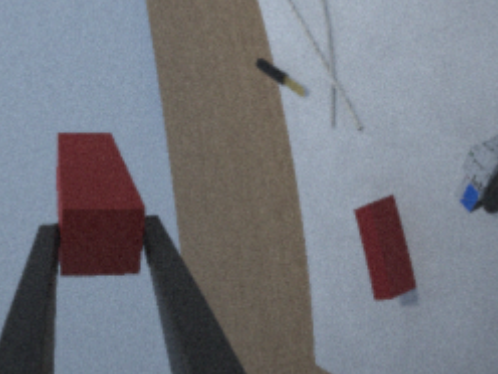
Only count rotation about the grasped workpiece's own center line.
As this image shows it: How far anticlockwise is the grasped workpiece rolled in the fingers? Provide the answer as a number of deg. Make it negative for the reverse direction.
-7
